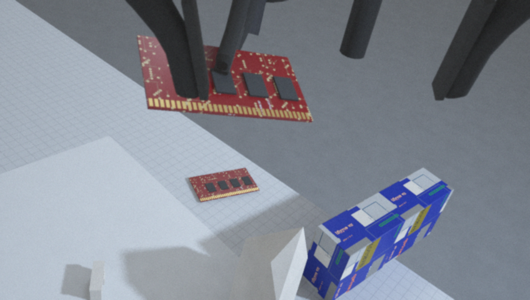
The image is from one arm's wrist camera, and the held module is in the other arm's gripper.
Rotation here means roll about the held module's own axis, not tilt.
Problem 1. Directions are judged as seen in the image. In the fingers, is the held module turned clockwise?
Yes

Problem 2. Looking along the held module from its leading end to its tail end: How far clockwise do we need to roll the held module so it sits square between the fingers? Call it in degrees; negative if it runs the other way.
-14

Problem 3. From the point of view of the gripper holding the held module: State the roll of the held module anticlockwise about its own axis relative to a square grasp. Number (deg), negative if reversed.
+14
